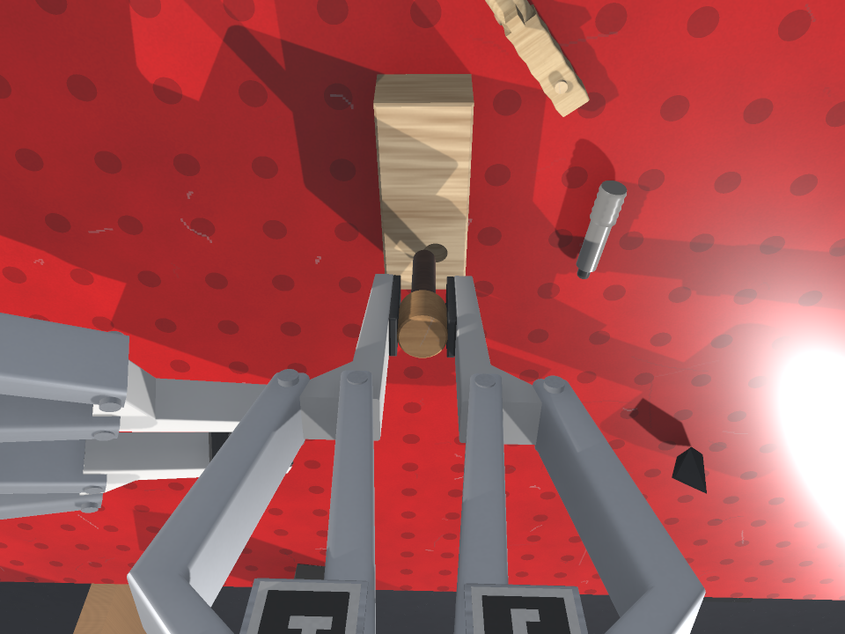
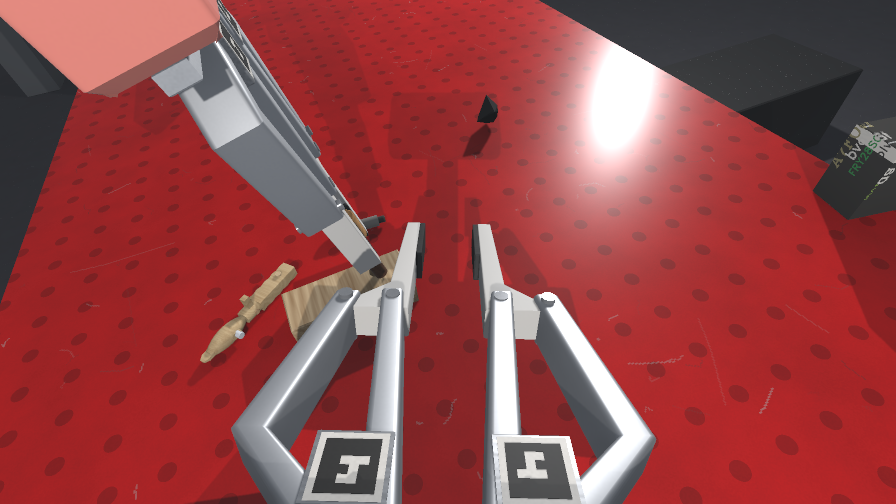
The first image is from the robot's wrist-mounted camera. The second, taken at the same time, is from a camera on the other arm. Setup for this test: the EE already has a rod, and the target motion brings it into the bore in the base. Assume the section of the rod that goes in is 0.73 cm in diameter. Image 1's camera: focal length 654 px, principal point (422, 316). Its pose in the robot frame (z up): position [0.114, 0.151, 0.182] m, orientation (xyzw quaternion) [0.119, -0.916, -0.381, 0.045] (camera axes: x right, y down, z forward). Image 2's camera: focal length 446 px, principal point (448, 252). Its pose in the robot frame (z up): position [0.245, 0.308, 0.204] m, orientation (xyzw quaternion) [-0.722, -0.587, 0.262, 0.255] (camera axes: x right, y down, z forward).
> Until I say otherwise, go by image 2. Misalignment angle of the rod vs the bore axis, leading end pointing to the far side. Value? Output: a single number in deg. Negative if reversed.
+2
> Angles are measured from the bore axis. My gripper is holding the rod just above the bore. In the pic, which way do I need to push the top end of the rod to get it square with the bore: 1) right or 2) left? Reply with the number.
1
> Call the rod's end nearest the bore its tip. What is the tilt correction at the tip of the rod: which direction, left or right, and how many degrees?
Left, 14°
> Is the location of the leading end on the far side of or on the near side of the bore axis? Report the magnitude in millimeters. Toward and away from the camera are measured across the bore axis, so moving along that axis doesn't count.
Near side, 3.3 mm
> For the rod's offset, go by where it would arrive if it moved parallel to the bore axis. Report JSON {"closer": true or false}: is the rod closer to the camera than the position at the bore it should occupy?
{"closer": true}
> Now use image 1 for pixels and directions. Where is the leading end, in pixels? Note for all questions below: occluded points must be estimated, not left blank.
(424, 259)
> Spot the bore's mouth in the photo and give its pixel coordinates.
(435, 253)
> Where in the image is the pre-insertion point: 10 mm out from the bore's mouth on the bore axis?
(435, 273)
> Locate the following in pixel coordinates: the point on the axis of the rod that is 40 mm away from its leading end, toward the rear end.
(422, 324)
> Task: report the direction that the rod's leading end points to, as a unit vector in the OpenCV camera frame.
[0.01, -0.52, 0.86]
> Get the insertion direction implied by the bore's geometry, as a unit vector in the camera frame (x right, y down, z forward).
[0.01, -0.71, 0.71]
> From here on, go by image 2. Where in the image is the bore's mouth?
(375, 270)
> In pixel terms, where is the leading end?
(381, 272)
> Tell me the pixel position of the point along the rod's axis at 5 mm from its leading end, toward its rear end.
(377, 267)
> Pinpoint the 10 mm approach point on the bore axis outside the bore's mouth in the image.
(372, 258)
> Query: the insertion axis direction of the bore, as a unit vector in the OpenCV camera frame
[0.08, 0.68, 0.73]
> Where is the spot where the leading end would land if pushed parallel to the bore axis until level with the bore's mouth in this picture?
(381, 273)
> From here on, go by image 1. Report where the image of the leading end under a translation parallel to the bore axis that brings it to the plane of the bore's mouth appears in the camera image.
(424, 258)
